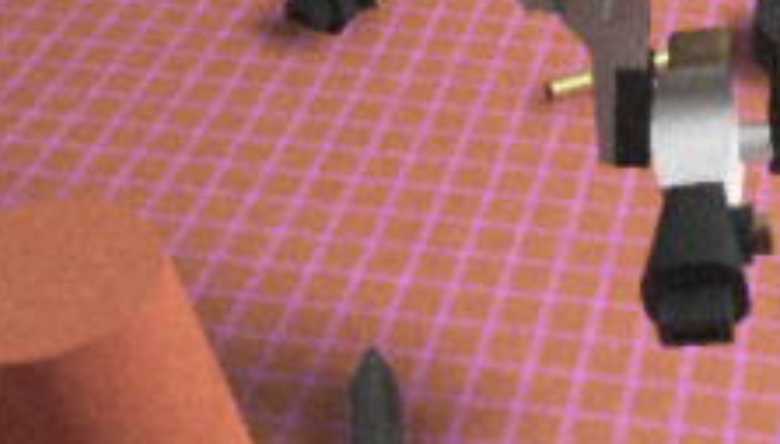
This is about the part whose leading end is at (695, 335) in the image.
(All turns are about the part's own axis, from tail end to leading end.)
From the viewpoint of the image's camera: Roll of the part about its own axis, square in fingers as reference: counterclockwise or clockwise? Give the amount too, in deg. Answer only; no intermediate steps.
Counterclockwise, 10.6°
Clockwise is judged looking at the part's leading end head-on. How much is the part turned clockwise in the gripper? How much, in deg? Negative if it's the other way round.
-10.6
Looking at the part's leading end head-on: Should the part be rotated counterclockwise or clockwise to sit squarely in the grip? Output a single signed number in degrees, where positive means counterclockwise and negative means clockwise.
-10.6
